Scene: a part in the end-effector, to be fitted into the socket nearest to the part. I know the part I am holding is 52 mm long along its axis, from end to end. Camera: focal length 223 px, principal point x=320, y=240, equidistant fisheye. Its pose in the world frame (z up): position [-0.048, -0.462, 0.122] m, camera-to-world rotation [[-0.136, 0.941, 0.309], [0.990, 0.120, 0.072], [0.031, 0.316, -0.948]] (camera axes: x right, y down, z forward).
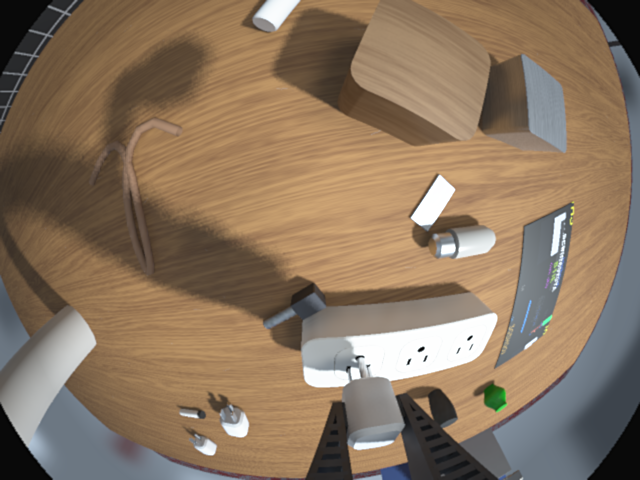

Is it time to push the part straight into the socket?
Yes. It's lined up and straight, so slide it straight in.
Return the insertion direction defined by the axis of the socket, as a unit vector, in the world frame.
[0.00, 0.00, -1.00]
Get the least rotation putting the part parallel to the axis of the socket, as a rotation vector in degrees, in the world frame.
[0, 0, 0]
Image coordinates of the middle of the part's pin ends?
x=359, y=365
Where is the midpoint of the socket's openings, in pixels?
x=359, y=364
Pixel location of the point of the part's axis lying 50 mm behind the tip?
x=375, y=437
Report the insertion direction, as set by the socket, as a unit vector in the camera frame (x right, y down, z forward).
[-0.03, -0.32, 0.95]
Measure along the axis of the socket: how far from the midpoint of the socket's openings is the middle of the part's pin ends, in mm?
1.4 mm
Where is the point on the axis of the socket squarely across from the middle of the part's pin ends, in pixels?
x=359, y=365
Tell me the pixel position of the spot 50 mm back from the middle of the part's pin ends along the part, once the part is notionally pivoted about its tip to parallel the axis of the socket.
x=374, y=437
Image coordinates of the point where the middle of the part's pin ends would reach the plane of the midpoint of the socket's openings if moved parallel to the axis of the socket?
x=359, y=363
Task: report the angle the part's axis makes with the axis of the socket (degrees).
0°
